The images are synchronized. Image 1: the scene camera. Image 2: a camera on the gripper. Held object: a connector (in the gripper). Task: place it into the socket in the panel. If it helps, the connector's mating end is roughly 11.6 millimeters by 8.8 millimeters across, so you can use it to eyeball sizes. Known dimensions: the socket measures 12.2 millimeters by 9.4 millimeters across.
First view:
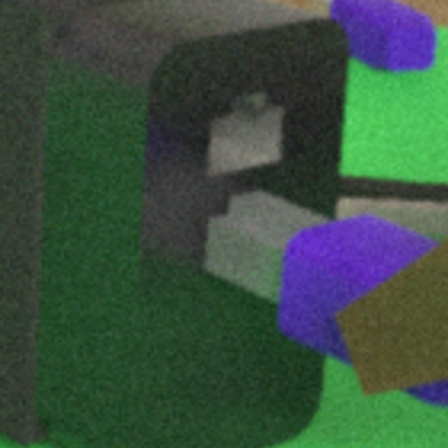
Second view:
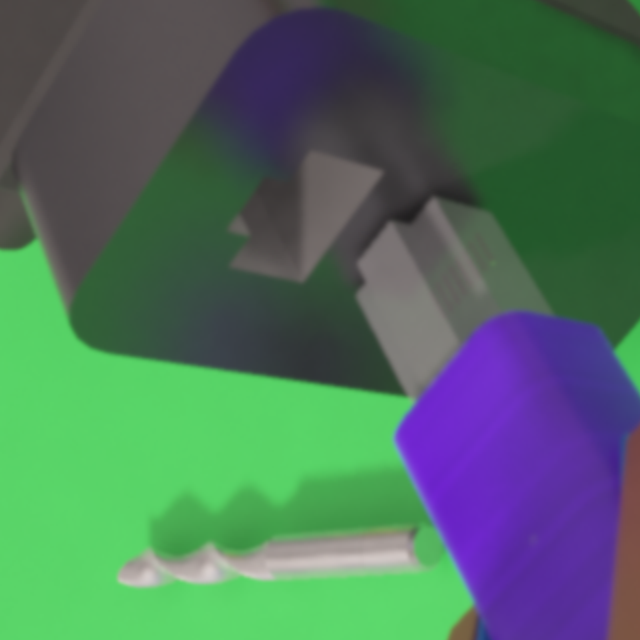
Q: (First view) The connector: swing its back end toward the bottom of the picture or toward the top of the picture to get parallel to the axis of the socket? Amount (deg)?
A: up, 1°
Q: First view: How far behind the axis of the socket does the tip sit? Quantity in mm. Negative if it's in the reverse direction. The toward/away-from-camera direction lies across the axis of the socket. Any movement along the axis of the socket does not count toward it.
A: 4.9
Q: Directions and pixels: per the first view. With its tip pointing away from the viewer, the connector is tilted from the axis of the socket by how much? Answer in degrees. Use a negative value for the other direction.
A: 1
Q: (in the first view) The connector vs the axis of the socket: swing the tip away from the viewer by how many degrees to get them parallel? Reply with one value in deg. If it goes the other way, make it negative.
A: -1
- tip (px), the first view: (240, 235)
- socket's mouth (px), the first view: (246, 140)
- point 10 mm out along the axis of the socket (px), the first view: (305, 161)
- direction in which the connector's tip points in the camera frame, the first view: [-0.62, -0.24, 0.75]
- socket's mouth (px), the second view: (306, 218)
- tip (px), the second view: (422, 252)
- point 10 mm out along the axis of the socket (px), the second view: (353, 306)
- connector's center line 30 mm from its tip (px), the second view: (582, 533)
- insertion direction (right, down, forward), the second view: [-0.47, -0.66, 0.59]
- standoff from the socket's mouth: 0.3 mm
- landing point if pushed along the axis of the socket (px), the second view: (420, 249)
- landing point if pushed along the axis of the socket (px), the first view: (238, 234)
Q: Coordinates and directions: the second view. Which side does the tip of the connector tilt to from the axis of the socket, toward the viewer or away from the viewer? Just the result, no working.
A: toward
